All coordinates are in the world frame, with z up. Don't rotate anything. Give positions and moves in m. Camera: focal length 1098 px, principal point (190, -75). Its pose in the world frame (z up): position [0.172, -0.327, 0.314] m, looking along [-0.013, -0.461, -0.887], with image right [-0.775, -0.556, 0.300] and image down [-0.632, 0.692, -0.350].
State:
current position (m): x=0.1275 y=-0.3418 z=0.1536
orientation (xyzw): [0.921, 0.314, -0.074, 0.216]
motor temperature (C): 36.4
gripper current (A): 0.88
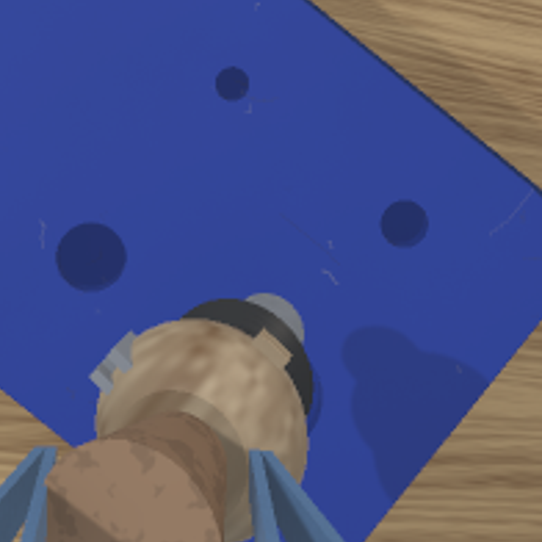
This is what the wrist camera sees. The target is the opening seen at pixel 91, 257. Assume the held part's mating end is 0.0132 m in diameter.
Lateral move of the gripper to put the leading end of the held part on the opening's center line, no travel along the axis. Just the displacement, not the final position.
x=0.0290 y=0.0165 z=-0.0082
